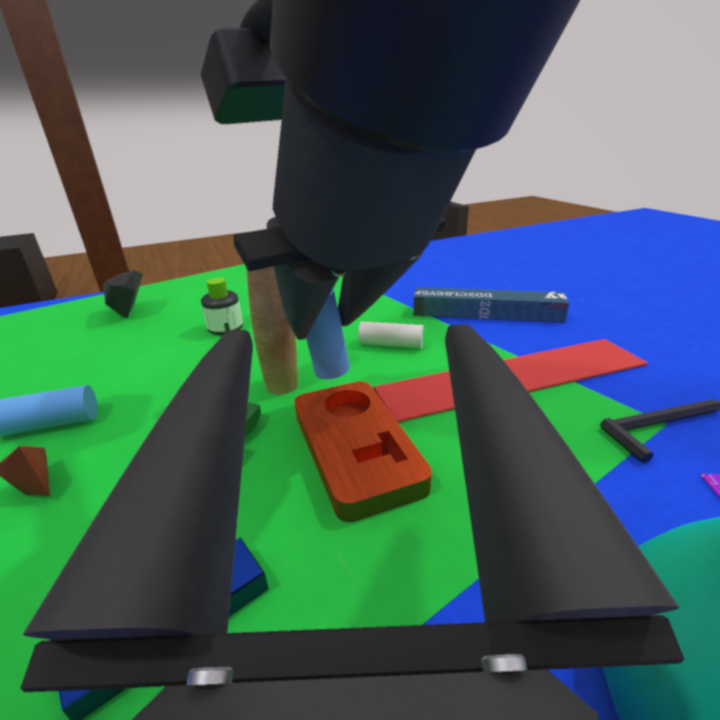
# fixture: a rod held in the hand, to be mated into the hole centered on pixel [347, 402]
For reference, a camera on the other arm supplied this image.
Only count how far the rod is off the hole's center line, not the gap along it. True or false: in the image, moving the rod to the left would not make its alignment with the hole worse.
False
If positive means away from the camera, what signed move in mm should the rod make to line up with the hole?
-15.4 mm
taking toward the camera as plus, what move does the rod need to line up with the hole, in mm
+15.4 mm
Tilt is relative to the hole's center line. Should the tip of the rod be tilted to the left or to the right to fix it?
The tip should be tilted to the left.
